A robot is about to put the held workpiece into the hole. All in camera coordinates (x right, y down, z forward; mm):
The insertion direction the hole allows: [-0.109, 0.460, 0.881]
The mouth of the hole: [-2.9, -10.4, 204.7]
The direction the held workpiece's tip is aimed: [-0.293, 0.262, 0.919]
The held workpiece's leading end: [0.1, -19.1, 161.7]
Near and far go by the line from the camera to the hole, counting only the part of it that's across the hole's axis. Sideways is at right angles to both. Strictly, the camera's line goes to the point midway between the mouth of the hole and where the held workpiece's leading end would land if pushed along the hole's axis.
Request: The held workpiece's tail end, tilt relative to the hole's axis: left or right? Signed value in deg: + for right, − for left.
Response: 13
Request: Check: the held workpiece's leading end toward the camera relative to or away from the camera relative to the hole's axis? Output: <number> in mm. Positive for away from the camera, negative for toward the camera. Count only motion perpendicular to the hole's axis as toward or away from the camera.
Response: -12.3
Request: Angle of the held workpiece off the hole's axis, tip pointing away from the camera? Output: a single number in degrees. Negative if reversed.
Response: 10
